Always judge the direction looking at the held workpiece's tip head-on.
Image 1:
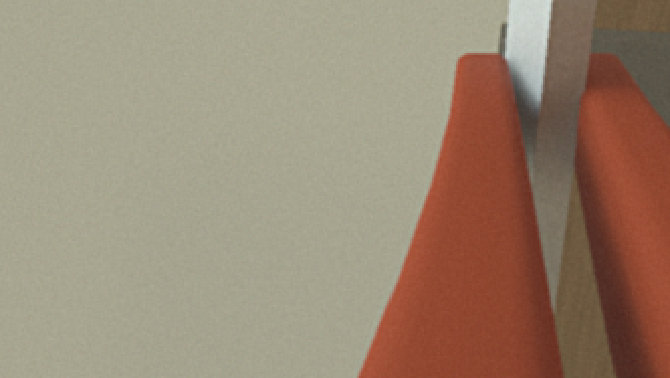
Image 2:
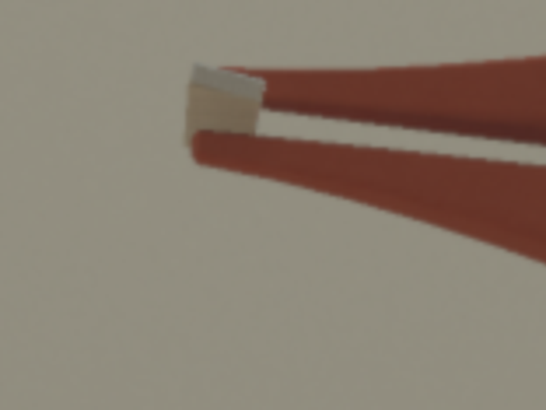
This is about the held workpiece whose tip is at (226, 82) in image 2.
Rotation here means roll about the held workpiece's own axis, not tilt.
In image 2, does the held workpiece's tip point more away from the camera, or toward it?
toward

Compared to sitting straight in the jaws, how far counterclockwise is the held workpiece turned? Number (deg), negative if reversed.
-11

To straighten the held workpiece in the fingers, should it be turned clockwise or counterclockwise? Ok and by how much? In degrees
11 degrees counterclockwise
